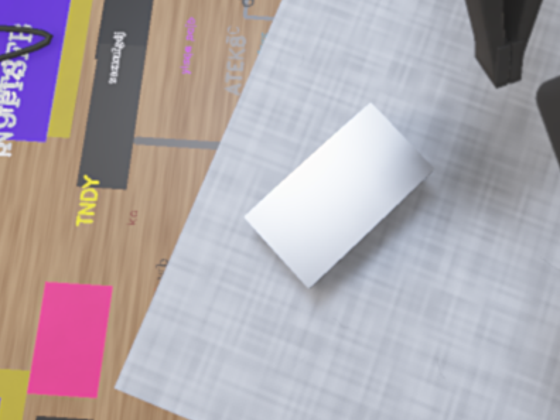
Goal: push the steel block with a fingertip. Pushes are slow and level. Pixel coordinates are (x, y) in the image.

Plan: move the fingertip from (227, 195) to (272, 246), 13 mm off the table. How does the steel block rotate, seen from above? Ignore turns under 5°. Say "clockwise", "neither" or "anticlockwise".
anticlockwise
